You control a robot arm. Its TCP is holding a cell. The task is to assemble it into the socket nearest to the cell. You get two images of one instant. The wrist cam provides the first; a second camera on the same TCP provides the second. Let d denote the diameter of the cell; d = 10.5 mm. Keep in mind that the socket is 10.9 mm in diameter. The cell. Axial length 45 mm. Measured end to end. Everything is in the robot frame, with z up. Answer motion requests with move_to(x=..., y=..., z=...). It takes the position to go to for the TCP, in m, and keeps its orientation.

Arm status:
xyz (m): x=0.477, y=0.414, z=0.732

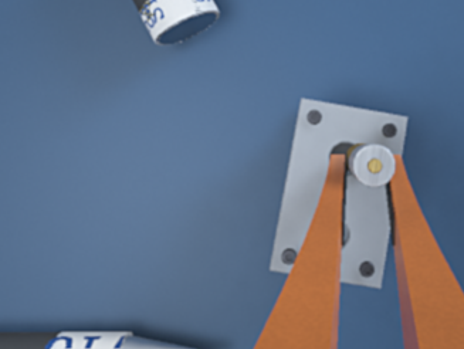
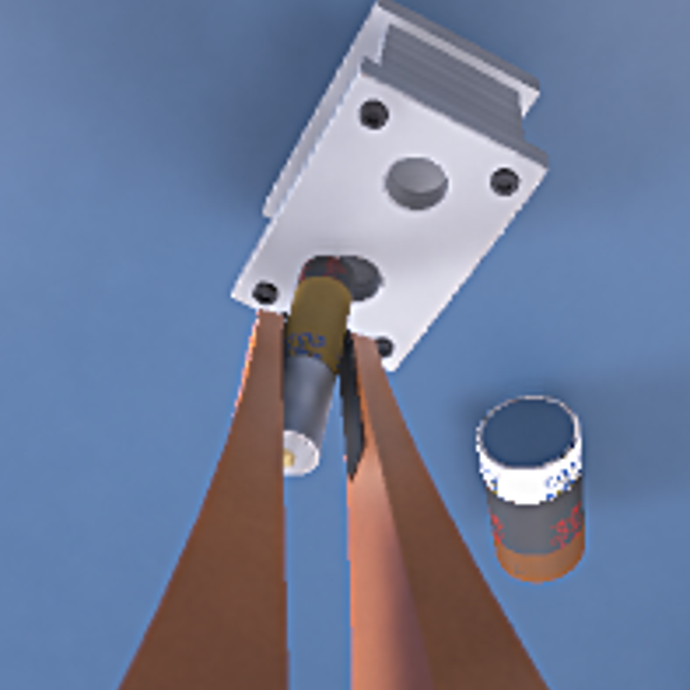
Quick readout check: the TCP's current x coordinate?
0.477 m

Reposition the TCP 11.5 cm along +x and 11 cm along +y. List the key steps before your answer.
Now at x=0.477, y=0.414, z=0.732
Move by x=0.115, y=0.110, z=0.000
x: 0.477 + 0.115 = 0.592
y: 0.414 + 0.110 = 0.524
z: 0.732 + 0.000 = 0.732
Answer: move_to(x=0.592, y=0.524, z=0.732)

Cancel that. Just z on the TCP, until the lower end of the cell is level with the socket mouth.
move_to(x=0.477, y=0.414, z=0.731)
